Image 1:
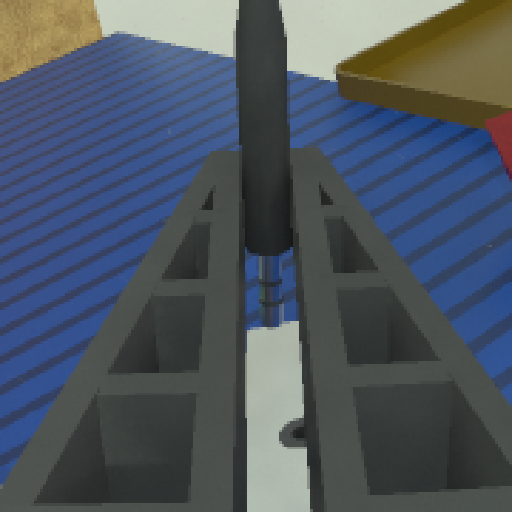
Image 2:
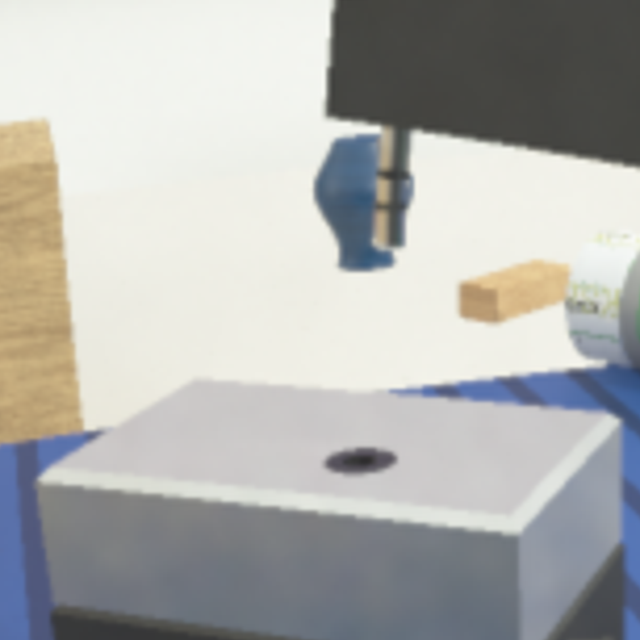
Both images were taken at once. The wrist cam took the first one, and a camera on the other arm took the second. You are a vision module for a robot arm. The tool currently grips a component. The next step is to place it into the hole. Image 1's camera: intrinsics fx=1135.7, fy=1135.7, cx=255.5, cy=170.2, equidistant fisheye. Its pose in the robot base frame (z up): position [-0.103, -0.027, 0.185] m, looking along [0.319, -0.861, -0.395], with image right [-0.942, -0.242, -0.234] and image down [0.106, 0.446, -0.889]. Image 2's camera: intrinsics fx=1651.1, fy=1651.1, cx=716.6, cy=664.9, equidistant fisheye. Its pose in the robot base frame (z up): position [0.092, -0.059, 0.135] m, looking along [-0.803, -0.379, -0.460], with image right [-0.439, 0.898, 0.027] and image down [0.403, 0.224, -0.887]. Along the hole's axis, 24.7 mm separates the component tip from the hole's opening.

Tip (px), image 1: [272, 324]
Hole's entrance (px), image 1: [303, 432]
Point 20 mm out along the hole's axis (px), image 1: [276, 334]
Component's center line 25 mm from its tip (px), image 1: [266, 176]
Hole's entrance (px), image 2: [360, 461]
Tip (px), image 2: [388, 249]
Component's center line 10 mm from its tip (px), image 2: [394, 158]
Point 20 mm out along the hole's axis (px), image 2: [351, 290]
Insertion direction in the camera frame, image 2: [-0.03, 0.89, 0.46]
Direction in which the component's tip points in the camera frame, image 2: [-0.08, 0.96, 0.28]
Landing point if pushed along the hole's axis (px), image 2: [397, 463]
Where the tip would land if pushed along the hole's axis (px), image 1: [306, 448]
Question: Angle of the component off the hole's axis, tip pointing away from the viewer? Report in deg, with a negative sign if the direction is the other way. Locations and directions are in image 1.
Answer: +2
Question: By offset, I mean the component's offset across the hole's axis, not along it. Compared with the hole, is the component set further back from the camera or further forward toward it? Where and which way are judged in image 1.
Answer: Further forward
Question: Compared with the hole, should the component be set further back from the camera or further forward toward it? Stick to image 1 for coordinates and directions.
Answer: Further back
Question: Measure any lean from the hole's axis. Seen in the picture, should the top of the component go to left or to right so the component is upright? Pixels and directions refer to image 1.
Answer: left
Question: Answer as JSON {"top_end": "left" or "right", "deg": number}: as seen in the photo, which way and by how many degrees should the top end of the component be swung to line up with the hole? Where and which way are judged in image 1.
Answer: {"top_end": "left", "deg": 11}
